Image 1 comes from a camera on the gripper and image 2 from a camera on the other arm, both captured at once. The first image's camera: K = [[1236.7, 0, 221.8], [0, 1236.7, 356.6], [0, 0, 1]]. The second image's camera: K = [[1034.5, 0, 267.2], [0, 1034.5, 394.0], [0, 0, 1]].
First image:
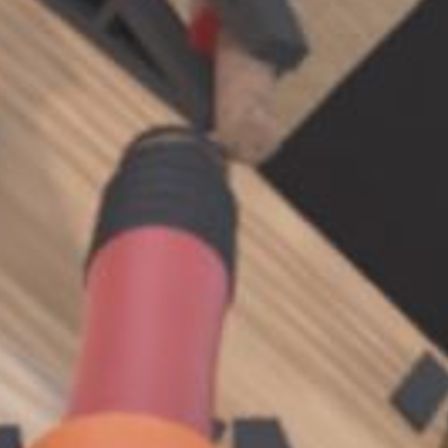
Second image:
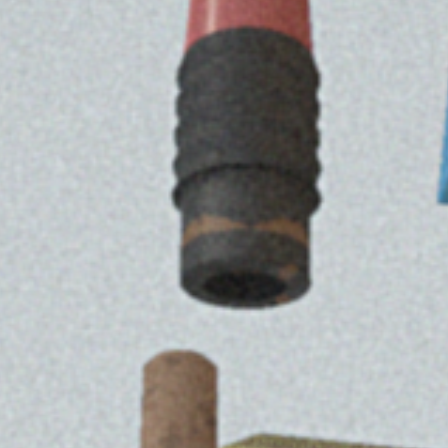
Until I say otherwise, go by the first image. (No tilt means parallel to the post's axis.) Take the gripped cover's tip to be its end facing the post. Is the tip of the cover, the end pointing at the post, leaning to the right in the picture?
Yes
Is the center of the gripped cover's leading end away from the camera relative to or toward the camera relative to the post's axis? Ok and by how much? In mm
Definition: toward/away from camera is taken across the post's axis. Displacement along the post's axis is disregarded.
Away, 1.9 mm
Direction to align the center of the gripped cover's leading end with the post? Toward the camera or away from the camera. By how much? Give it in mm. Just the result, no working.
Toward, 1.9 mm
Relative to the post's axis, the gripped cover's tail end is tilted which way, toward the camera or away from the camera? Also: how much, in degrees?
Toward, 1.2°
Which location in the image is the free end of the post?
(248, 140)
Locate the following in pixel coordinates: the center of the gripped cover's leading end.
(174, 175)
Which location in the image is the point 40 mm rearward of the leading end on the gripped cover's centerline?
(147, 368)
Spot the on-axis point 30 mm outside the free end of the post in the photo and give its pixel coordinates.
(256, 270)
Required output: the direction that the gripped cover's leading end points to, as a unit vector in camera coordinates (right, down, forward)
[0.03, -0.58, 0.82]
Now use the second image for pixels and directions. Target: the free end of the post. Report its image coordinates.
(181, 358)
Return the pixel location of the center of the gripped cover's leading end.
(245, 287)
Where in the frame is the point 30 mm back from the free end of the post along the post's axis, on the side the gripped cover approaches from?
(188, 118)
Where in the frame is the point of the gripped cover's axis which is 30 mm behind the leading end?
(249, 36)
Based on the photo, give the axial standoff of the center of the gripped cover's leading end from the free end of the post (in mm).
5.5 mm
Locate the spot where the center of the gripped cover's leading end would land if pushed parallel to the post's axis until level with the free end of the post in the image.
(244, 336)
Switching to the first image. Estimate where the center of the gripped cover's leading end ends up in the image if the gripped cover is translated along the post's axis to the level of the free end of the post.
(175, 154)
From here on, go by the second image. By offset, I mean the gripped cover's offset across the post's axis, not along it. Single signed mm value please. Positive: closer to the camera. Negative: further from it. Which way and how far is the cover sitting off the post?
6.6
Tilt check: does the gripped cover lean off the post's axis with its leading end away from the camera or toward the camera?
Away
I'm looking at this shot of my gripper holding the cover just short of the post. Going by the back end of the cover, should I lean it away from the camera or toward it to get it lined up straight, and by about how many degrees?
Away from the camera, 2.7°
